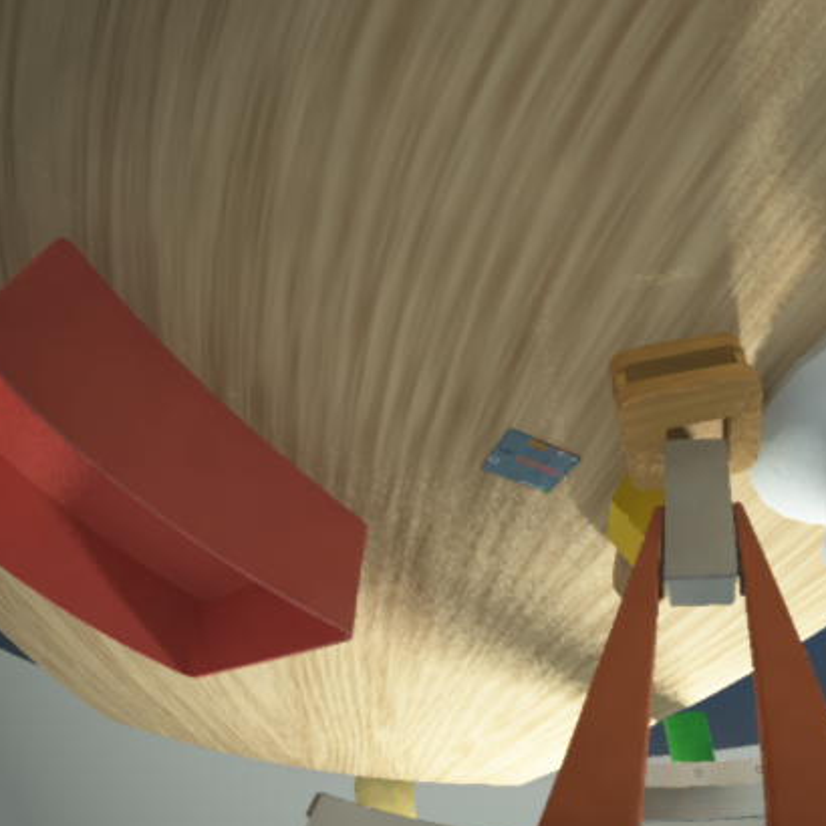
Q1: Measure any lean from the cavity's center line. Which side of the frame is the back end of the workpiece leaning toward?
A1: Left
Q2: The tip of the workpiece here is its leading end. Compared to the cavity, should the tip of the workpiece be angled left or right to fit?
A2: Left.
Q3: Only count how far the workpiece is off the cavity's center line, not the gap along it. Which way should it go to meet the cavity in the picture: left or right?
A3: Right
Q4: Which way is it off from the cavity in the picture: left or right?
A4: Left
